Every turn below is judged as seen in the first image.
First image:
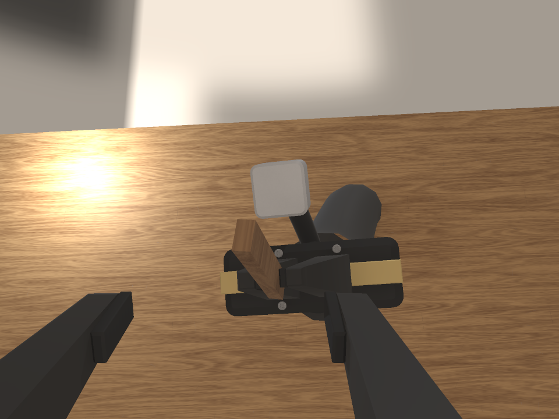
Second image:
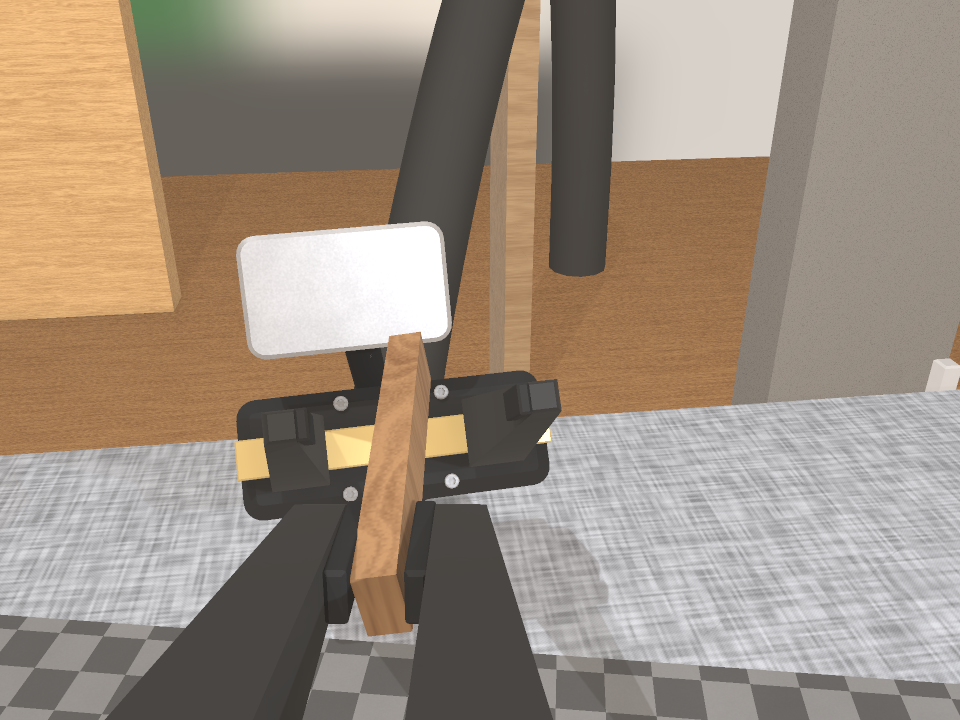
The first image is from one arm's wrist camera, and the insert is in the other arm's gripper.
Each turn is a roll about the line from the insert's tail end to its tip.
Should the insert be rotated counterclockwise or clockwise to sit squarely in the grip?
counterclockwise
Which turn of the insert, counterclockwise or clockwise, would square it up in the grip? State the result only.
counterclockwise
